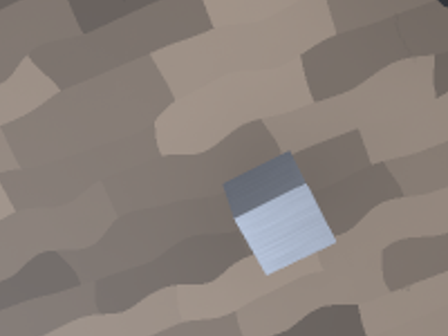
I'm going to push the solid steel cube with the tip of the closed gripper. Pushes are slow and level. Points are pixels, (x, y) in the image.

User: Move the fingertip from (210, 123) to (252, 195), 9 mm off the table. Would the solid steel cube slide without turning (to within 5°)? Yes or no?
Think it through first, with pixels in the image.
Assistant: In the image, it goes mostly down.
The center of mass is at (277, 212). Projected to the push's height, it's at (275, 207).
The push's line passes left of the center of mass.
Pushing down, left of the center of mass, turns it counterclockwise.
Answer: No
